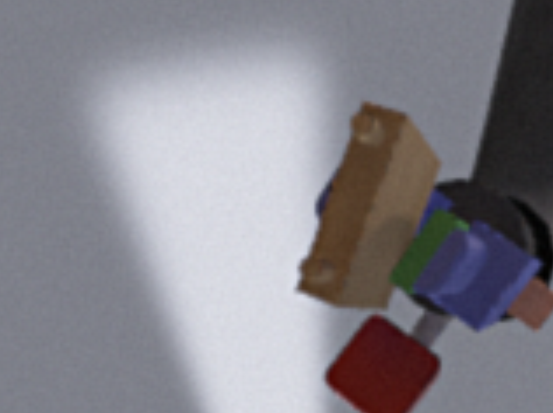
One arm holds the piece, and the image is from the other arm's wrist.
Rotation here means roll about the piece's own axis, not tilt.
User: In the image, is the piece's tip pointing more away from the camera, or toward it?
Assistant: toward
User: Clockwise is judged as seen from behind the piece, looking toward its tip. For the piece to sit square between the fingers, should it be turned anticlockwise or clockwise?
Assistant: anticlockwise
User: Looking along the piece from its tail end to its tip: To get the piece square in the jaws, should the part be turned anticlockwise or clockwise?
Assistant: anticlockwise
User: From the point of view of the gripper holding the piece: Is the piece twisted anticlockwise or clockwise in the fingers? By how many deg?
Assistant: clockwise, 15°
